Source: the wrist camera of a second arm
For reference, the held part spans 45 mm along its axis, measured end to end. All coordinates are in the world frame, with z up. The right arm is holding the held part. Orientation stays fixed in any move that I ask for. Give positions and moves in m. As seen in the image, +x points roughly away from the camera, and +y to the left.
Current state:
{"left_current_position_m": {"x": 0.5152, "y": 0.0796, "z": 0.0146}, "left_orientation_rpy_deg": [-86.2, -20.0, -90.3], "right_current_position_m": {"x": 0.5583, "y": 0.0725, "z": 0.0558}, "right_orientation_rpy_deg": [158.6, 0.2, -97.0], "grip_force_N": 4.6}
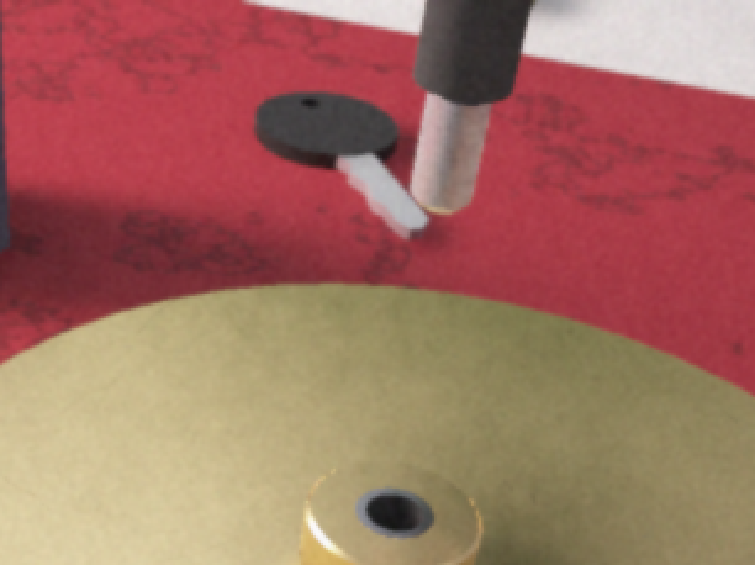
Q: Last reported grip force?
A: 4.6 N
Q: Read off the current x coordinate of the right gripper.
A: 0.5583 m
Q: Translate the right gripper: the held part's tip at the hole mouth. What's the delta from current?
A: {"x": -0.0004, "y": -0.0015, "z": -0.0354}
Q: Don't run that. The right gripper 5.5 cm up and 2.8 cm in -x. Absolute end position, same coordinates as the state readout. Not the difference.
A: {"x": 0.5303, "y": 0.0725, "z": 0.1108}
